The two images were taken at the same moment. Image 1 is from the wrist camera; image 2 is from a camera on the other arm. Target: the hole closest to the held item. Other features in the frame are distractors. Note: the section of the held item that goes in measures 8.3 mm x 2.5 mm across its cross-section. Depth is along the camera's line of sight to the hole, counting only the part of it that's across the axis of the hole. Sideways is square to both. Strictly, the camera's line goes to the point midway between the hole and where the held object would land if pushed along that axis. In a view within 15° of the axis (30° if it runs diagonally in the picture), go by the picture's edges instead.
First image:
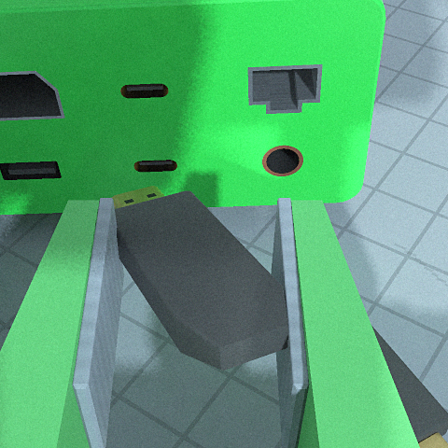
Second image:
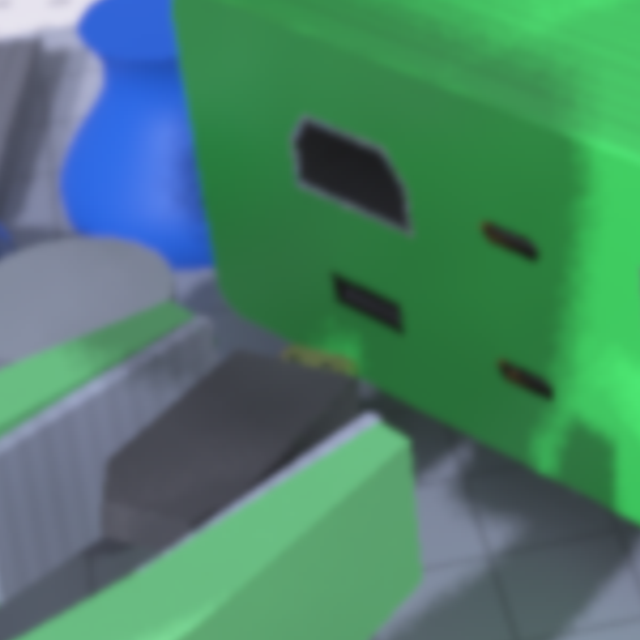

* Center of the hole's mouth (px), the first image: [144, 91]
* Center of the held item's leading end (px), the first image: [134, 196]
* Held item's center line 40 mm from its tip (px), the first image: [246, 337]
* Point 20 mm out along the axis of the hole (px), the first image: [136, 163]
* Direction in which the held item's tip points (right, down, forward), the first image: [-0.41, -0.46, 0.78]
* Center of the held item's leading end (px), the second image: [322, 361]
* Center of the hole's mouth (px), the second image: [510, 241]
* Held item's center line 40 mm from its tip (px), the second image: [154, 519]
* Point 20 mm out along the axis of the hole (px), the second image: [381, 326]
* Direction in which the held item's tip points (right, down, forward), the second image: [0.37, -0.17, 0.91]
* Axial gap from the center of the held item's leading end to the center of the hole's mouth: 29 mm
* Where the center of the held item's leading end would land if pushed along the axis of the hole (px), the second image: [511, 237]
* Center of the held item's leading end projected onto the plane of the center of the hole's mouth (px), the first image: [145, 88]
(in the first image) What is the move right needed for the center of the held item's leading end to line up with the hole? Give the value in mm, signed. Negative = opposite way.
0
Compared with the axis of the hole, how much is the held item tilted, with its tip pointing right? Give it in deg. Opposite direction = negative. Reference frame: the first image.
-21
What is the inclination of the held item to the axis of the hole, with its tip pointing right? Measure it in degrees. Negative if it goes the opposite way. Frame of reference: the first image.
-21
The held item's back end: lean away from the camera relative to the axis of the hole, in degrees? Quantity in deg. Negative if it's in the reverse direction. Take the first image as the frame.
-21
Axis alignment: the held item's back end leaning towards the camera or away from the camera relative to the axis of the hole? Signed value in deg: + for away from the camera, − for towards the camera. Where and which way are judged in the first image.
-21
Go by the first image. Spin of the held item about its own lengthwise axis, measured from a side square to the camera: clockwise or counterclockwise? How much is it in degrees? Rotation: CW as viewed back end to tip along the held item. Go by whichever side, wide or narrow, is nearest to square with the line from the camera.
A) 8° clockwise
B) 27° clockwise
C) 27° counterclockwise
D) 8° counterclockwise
B
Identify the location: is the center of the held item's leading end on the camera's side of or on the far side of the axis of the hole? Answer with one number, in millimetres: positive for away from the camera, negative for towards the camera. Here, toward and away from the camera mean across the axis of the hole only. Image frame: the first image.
-1
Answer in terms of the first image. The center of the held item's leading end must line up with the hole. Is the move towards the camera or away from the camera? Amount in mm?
Away, 1 mm
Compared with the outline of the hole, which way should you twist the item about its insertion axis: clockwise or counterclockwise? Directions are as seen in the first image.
Twist it counterclockwise.
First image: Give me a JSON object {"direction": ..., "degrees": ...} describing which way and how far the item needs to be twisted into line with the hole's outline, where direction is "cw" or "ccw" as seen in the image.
{"direction": "ccw", "degrees": 3}
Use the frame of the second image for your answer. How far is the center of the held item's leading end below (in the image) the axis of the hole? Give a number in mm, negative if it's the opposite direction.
0
